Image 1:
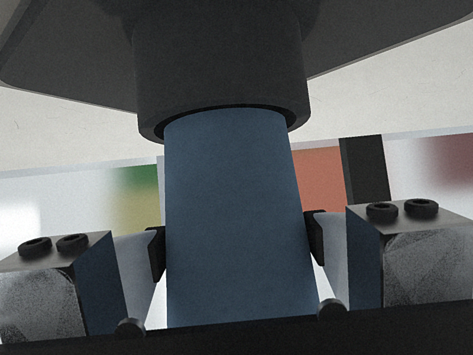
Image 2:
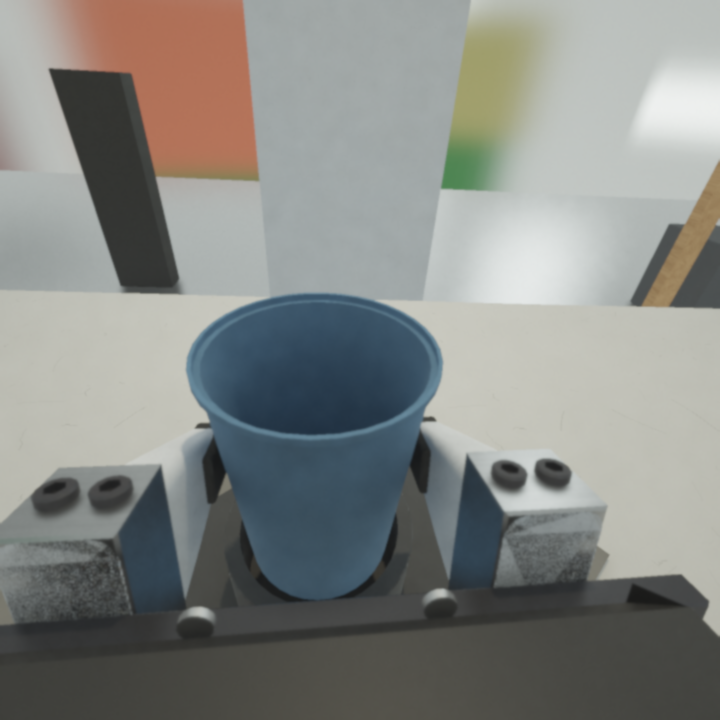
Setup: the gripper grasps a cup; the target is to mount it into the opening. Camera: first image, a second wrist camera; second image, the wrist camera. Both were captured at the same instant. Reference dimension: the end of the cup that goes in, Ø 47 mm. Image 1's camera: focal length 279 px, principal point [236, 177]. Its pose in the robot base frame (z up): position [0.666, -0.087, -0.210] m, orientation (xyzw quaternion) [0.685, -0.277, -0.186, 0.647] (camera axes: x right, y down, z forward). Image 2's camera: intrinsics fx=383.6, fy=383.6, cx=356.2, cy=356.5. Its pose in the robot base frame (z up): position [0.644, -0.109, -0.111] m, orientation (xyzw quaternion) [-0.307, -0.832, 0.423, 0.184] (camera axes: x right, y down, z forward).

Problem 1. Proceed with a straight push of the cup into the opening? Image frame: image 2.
Yes. It's lined up and straight, so push it straight in.
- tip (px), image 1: [225, 129]
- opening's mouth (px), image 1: [225, 129]
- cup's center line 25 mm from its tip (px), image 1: [231, 192]
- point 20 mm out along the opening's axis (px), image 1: [231, 178]
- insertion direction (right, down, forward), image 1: [-0.10, -0.99, 0.09]
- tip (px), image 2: [320, 527]
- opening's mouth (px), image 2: [320, 520]
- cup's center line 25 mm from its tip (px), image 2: [320, 483]
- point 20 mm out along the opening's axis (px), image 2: [319, 486]
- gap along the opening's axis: 0.07 cm
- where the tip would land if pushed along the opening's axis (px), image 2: [320, 528]
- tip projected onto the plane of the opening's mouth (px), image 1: [225, 127]
